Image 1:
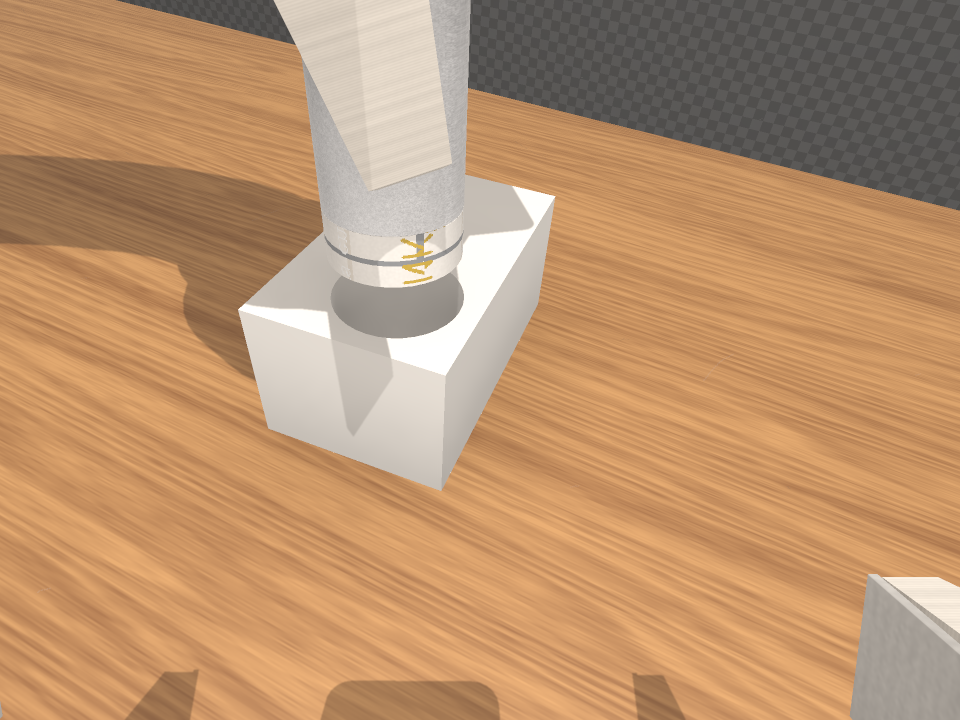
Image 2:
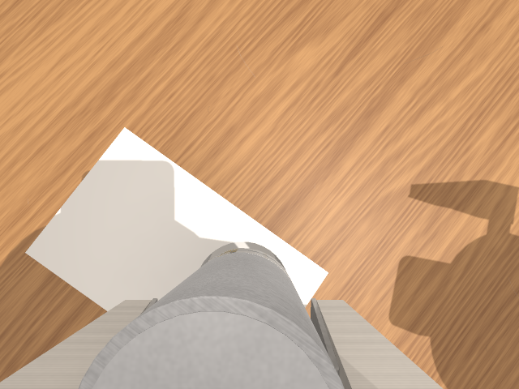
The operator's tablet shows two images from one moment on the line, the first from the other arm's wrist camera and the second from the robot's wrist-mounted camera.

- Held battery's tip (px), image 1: (395,251)
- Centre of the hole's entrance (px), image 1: (398,294)
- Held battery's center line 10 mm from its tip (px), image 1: (393,214)
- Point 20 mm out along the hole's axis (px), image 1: (396,227)
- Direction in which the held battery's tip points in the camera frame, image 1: [-0.05, 0.76, 0.64]
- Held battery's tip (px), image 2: (242,300)
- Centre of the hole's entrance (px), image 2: (242,289)
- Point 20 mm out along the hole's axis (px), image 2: (242,305)
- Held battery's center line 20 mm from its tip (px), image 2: (238,322)
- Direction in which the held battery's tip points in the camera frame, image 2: [0.00, 0.08, 1.00]
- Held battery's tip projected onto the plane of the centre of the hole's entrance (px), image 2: (243,290)
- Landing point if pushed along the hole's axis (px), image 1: (396,295)
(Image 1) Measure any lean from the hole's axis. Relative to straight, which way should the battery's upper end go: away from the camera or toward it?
Its upper end should go toward the camera.
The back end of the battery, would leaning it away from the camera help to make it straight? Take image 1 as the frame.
No
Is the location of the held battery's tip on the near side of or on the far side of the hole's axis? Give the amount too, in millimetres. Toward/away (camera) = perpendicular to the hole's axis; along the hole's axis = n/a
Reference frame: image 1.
Near side, 0.3 mm
